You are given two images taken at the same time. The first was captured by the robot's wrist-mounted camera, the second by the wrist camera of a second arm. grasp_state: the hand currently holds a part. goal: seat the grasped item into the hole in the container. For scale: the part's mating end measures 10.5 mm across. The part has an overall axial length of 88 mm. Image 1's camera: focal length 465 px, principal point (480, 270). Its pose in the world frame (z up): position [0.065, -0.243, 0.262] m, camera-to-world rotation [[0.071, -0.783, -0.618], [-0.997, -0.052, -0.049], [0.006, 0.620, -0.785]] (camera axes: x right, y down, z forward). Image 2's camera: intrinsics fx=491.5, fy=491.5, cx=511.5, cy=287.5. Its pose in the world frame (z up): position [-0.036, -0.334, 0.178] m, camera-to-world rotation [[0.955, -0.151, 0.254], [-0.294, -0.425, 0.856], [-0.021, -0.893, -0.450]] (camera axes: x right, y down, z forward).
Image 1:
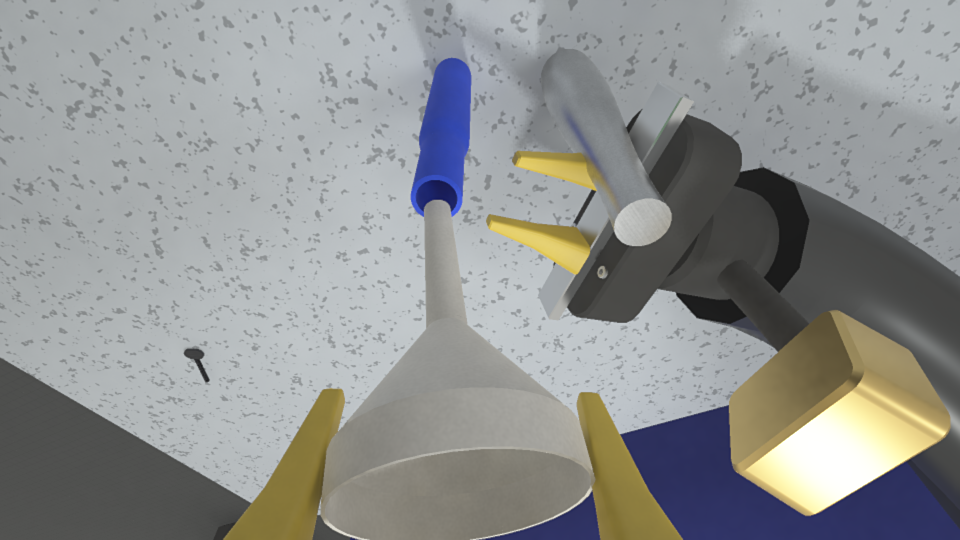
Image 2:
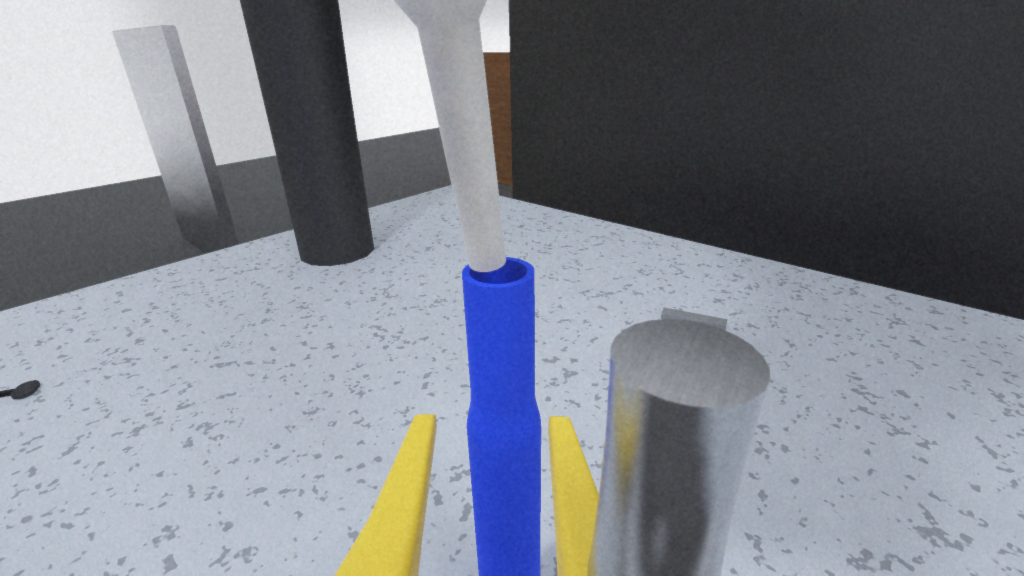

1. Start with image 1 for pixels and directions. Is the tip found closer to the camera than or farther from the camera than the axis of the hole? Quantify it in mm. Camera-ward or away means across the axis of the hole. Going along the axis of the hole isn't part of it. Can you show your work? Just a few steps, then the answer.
Image 1: tip at (437, 210), hole at (436, 198)
Image 2: tip at (487, 261), hole at (498, 271)
Let g be the gap along the axis, d the offset away from image 1's camera, and s the offset to the right in image 1
s ≈ 0.7 mm
In image 1 it looks 3.6 mm out along the axis: 0.5 g + 0.87 d = 3.6
In image 2 it looks 2.2 mm out along the axis: 0.91 g - 0.07 d - 0.41 s = 2.2
Solving: g = 2.9 mm, d = 2.5 mm
So: Farther, 2.5 mm

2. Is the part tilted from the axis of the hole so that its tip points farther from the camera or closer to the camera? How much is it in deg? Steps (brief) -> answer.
Tip at (437, 210)
50 mm back along its center line: (448, 339)
If it were straight, that would be at (423, 321)
The difference has a component of 17.2 px farther from the camera
At about 2.95 px/mm, that's 17.2 / 2.95 = 5.8 mm
Its tail end leans asin(5.8 / 50) = 7° that way, so its tip points closer to the camera
So: Closer, 7°

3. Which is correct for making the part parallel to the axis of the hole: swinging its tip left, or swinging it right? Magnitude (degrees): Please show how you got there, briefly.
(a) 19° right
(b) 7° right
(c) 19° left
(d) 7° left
Tip at (437, 210)
50 mm back along its center line: (448, 339)
If it were straight, that would be at (423, 321)
The difference has a component of 27.5 px right
At about 4.2 px/mm, that's 27.5 / 4.2 = 6.5 mm
Its tail end leans asin(6.5 / 50) = 7° that way, so its tip points left
So: b
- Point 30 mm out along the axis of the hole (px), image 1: (429, 254)
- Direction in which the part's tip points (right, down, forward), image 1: [-0.12, -0.72, 0.69]
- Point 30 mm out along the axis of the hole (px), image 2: (493, 135)
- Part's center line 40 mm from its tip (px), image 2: (456, 70)
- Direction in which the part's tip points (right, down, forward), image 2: [0.11, 0.81, 0.58]
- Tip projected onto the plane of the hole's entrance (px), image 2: (488, 273)
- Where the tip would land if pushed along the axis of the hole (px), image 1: (437, 205)
